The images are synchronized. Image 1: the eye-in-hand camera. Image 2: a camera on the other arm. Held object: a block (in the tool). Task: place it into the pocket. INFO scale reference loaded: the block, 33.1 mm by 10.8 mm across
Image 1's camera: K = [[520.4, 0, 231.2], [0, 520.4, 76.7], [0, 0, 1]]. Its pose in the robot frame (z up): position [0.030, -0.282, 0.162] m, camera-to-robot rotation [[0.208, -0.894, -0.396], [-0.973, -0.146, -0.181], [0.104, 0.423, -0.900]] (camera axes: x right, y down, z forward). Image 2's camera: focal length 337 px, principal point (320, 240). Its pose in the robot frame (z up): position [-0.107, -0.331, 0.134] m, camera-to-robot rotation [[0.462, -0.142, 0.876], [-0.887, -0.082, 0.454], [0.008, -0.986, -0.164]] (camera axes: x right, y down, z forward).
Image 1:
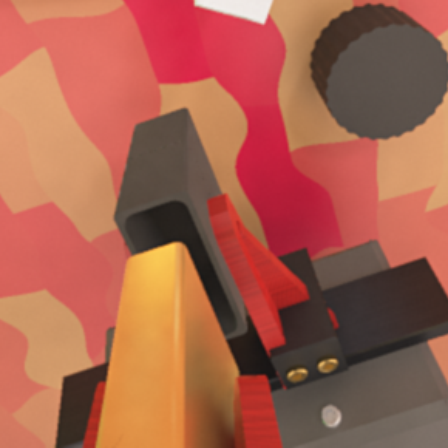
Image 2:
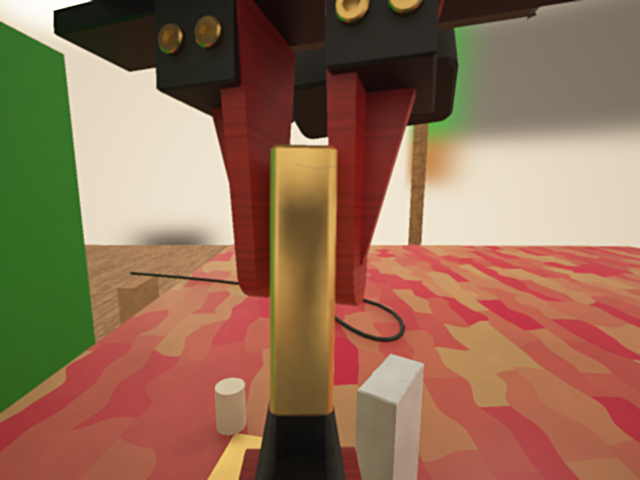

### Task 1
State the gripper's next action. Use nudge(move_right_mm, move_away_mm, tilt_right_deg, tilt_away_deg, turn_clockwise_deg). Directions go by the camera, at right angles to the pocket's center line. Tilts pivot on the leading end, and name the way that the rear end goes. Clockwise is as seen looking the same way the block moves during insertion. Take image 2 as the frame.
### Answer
nudge(-0.4, 0.0, 0, 0, -1)

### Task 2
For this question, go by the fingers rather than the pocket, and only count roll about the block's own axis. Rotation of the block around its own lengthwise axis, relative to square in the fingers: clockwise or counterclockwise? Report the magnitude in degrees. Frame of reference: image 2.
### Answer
counterclockwise, 19.8 deg
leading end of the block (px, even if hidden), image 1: (185, 317)
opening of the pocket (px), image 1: (183, 277)
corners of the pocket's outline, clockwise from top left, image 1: (119, 218), (183, 196), (241, 330), (184, 348)
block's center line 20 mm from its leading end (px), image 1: (184, 421)
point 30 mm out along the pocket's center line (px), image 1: (182, 416)
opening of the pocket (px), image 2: (300, 422)
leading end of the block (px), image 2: (303, 372)
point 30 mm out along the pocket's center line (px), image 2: (302, 284)
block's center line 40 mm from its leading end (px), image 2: (304, 184)
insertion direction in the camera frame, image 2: [-0.01, 1.00, 0.06]
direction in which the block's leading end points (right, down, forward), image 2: [-0.01, 1.00, 0.06]
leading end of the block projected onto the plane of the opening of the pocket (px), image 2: (302, 422)
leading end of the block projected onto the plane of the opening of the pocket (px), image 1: (185, 276)

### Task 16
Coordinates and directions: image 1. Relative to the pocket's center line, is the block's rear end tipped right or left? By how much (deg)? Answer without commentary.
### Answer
0.0 deg
